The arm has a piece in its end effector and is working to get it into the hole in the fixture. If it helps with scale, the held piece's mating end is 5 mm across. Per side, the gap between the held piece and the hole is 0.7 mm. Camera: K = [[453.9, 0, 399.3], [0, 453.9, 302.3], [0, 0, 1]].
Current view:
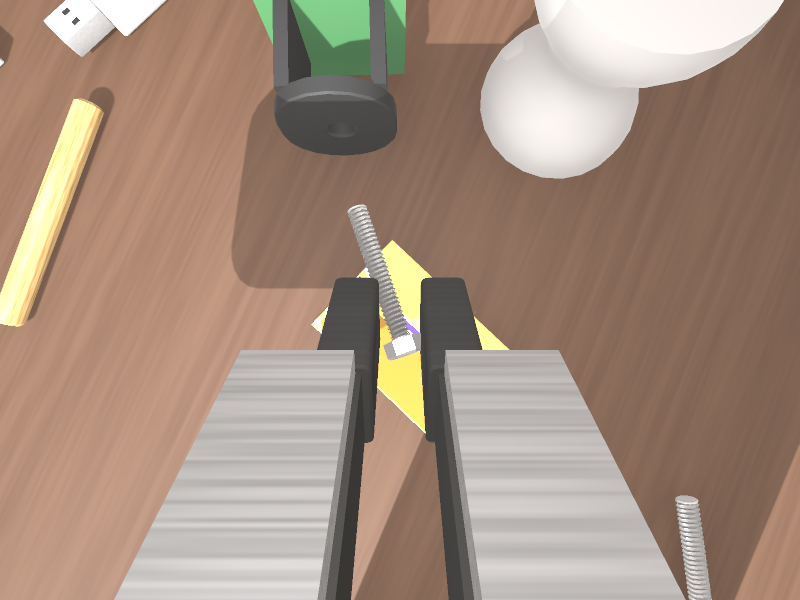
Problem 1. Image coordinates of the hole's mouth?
x=341, y=130
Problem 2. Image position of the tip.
x=356, y=208
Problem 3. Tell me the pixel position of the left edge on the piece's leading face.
x=347, y=211
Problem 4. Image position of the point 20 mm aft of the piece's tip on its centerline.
x=383, y=286
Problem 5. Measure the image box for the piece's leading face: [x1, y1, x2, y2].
[347, 203, 366, 213]
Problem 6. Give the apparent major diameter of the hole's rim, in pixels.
28
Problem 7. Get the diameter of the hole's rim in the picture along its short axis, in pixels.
12
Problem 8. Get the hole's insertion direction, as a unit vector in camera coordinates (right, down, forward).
[-0.03, -1.00, 0.06]
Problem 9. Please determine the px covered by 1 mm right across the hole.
4.5
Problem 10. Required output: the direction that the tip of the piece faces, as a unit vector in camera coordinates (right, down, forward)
[-0.33, -0.93, 0.15]
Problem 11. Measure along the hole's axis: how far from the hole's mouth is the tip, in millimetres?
16.2 mm
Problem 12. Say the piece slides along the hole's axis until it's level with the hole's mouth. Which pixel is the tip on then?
x=355, y=142
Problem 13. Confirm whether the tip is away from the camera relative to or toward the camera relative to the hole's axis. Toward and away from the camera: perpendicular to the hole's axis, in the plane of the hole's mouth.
away
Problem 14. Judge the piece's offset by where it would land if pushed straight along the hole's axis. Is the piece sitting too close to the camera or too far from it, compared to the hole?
Too far
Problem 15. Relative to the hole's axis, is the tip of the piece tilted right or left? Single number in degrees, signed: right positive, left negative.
-16.8
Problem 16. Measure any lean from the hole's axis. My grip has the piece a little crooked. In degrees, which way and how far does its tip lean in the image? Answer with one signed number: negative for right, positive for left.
16.8°
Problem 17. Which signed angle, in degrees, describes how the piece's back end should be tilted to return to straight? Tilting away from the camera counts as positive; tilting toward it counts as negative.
+7.4°
